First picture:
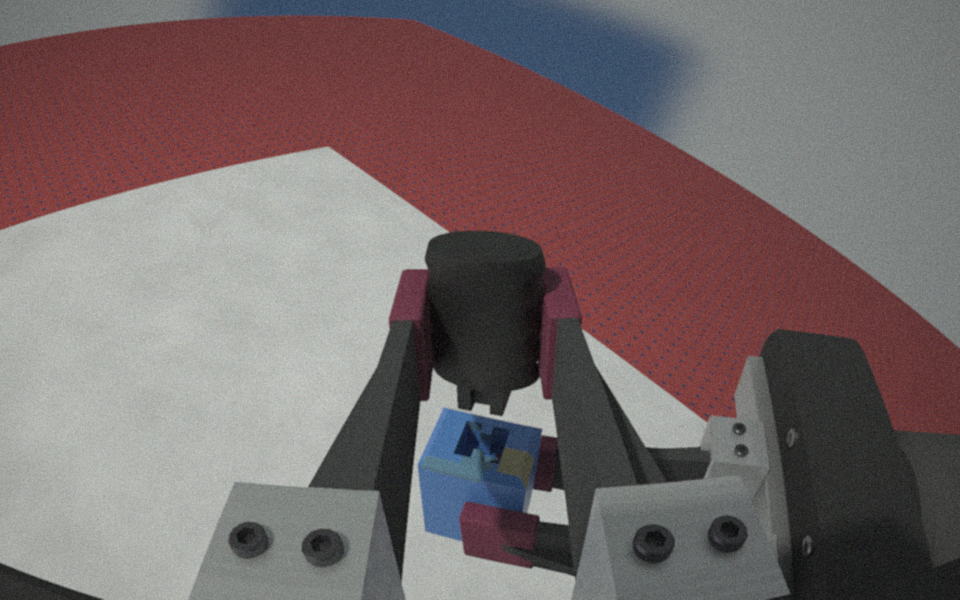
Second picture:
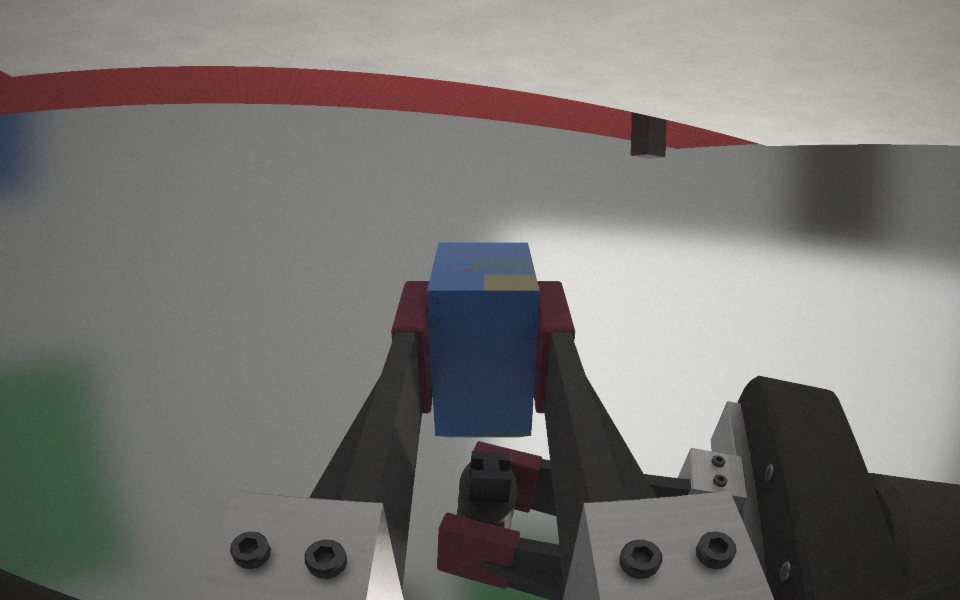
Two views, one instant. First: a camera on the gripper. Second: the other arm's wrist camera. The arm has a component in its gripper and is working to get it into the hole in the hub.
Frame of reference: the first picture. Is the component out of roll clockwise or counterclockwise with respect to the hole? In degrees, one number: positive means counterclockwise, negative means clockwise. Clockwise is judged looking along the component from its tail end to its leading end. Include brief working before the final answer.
Across its leading end, its midline runs from (465, 395) to (507, 402)
Matched to the hole, that would run from (465, 395) to (507, 402)
So it's rolled about 0°
Answer: 0

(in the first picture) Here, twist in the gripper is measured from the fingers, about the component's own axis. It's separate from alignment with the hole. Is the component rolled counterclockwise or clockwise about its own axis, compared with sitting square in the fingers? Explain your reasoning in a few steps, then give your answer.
Across its leading end, its midline runs from (465, 395) to (507, 402)
Square in the fingers, that would run from (464, 399) to (507, 398)
So it's rolled about 15° clockwise
Answer: Clockwise

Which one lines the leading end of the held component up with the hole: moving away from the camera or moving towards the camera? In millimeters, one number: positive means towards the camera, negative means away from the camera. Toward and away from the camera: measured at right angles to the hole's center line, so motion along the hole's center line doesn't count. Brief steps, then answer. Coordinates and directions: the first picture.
The first picture: leading end at (486, 399), hole at (482, 441)
The second picture: leading end at (491, 465), hole at (483, 406)
Let g be the gap along the axis, d the offset away from the first picture's camera, and s the offset to the right in the first picture
s ≈ 0.5 mm
In the first picture it looks 9.4 mm out along the axis: 0.63 g + 0.77 d = 9.4
In the second picture it looks 14.7 mm out along the axis: 0.81 g - 0.14 d + 0.57 s = 14.7
Solving: g = 17.4 mm, d = -2.1 mm
Answer: -2.1

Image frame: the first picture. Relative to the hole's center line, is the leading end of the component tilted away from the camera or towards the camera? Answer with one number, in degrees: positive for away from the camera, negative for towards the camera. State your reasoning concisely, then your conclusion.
If it were straight, the component would be seen about 44° from end-on
It's seen about 49° from end-on
Its tail end leans 49 - 44 = 5° away from the camera, so its leading end points towards the camera
Answer: -5

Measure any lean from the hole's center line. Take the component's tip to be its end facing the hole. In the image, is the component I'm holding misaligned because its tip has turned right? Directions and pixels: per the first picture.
Yes
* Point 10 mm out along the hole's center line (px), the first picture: (483, 414)
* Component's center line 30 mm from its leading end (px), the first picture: (484, 277)
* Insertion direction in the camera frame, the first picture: [-0.03, 0.81, 0.58]
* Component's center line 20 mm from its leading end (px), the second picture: (484, 514)
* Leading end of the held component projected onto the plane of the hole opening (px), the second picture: (492, 409)
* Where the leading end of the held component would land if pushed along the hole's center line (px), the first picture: (484, 448)
